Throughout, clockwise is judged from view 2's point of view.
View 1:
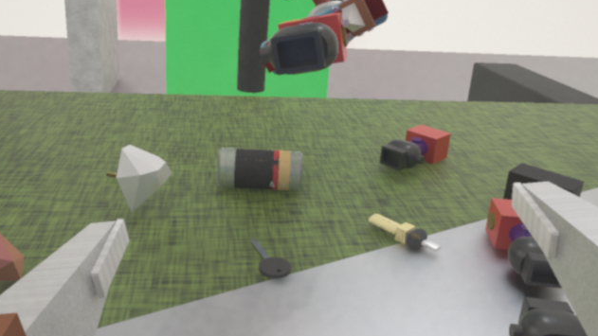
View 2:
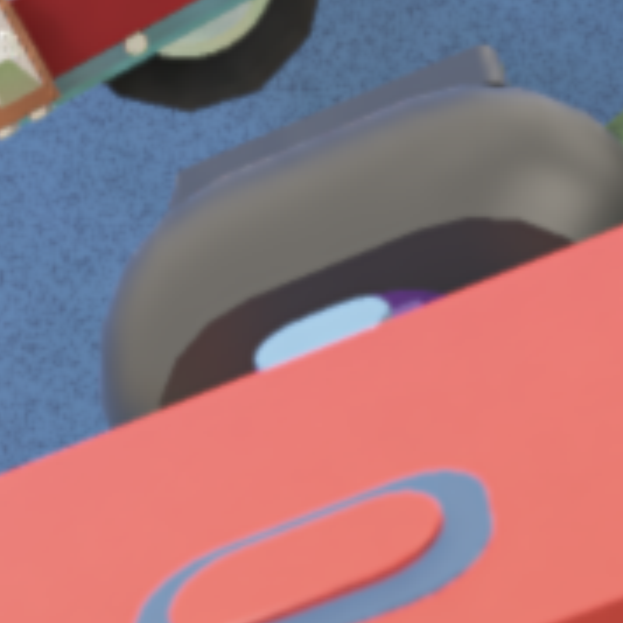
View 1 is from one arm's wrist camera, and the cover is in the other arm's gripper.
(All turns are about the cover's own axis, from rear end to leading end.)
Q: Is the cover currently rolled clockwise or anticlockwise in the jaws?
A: anticlockwise
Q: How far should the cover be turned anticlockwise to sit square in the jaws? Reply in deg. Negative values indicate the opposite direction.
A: -18
